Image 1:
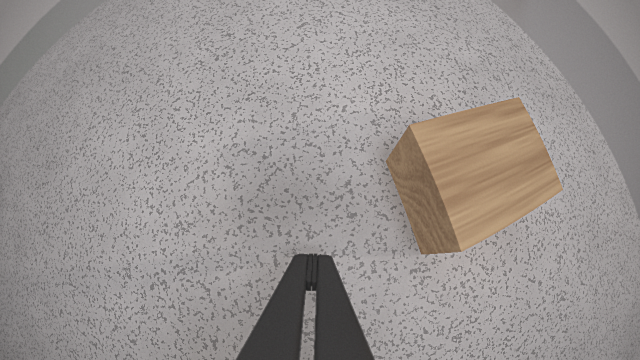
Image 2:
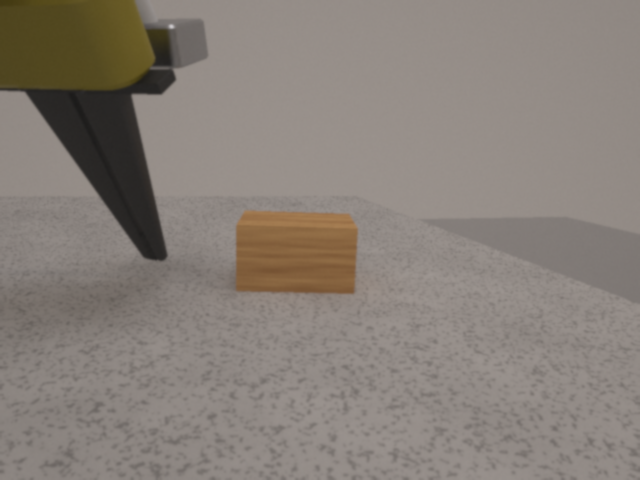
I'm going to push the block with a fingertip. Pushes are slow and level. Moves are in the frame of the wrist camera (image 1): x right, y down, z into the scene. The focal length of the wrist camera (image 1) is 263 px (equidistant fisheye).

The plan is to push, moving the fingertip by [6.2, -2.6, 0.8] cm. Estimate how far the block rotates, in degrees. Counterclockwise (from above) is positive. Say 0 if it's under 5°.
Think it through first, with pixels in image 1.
The push goes from [313, 257] to [436, 198].
In image 1, it goes mostly right.
The center of mass is at [477, 174]. Projected to the push's height, it's at [471, 178].
The push's line passes through the center of mass.
Pushing right, through the center of mass, slides it with almost no turn.
Answer: 0
